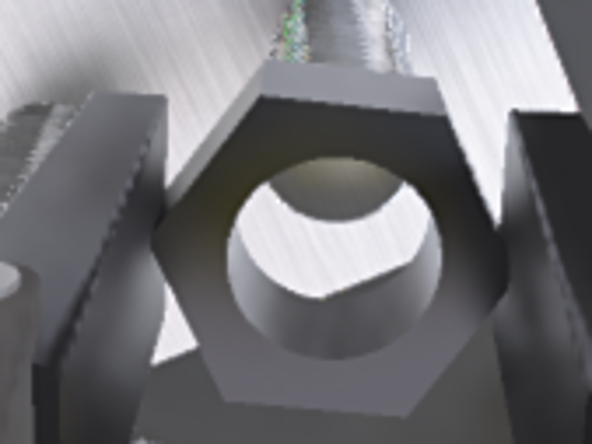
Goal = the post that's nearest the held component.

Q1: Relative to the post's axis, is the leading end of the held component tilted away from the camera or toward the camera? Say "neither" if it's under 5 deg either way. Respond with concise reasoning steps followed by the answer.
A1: Leading end at [333, 208]
10 mm back along its center line: [334, 245]
If it were straight, that would be at [331, 251]
The difference has a component of 5.5 px toward the camera
At about 11.4 px/mm, that's 5.5 / 11.4 = 0.5 mm
Its rear end leans asin(0.5 / 10) = 3° that way, so its leading end points away from the camera
Final answer: neither

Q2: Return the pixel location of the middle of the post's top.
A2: [335, 149]

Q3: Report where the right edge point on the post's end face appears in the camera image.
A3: [412, 152]

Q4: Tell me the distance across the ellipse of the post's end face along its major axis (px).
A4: 155 px

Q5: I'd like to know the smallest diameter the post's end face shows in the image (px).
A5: 145 px

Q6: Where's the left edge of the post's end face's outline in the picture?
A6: [258, 146]

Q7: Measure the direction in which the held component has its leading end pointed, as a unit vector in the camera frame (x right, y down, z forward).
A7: [-0.09, -0.21, 0.97]

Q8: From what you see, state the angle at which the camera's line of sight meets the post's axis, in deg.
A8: 18 deg

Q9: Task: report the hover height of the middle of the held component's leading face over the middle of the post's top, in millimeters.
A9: 9.8 mm

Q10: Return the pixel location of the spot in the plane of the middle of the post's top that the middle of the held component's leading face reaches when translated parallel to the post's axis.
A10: [335, 171]
